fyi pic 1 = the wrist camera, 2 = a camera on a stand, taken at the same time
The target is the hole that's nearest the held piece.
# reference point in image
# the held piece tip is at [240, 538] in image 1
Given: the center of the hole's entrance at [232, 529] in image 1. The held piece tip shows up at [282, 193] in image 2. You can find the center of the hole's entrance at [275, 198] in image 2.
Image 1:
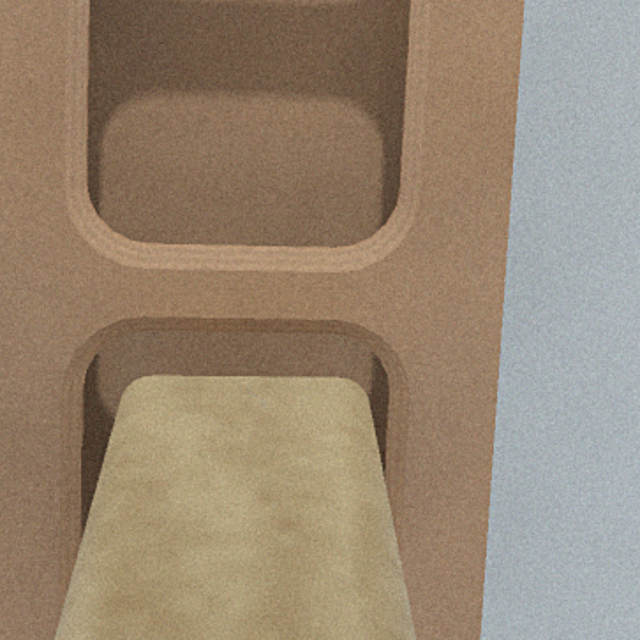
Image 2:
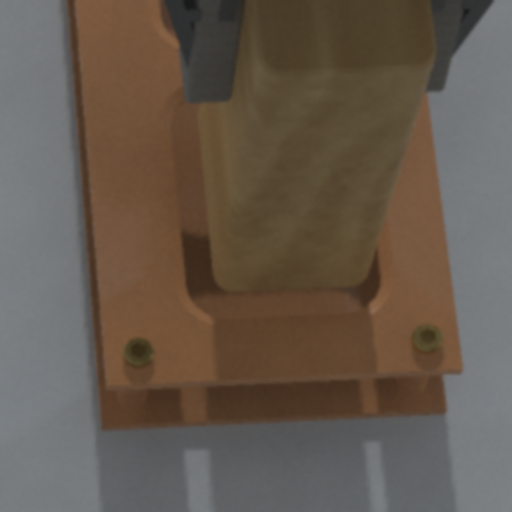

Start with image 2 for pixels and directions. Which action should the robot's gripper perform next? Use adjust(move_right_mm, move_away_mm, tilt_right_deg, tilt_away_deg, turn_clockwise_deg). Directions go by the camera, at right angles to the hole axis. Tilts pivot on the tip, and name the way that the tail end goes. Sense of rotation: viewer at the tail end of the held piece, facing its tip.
adjust(-0.9, -0.3, 0, 0, 0)
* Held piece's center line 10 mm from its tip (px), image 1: [238, 604]
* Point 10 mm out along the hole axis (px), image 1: [229, 594]
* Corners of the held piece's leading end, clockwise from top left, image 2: [199, 105], [344, 98], [366, 284], [217, 291]
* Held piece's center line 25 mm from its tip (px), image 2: [300, 115]
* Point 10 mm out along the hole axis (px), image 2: [282, 168]
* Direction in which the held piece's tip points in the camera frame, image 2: [0.02, 0.36, 0.93]
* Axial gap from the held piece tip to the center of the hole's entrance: 1.5 mm
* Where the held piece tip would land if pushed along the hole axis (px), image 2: [281, 197]
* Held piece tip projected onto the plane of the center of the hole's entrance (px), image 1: [241, 529]

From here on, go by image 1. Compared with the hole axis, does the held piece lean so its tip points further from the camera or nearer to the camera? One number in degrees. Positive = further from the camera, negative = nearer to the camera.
0
